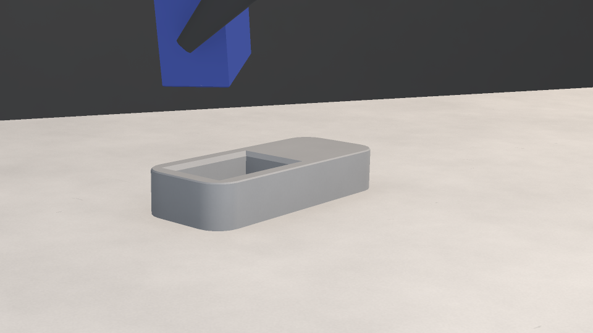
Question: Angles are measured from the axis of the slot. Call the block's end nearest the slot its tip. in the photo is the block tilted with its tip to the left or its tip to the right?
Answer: right
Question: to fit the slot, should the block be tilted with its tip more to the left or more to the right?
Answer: left
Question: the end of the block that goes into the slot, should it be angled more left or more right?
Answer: left
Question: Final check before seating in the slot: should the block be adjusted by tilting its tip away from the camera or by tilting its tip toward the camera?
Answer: It should be adjusted by tilting its tip 11° toward the camera.
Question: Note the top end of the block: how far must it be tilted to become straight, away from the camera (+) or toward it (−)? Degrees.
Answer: 11°
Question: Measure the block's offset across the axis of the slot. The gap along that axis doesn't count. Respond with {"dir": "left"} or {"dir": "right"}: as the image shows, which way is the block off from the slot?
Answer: {"dir": "left"}
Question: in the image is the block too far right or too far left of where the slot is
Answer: too far left
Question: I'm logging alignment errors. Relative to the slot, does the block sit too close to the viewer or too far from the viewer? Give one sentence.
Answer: It sits too close to the viewer.
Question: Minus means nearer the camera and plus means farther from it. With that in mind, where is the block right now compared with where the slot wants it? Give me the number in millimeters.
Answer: -9.5 mm
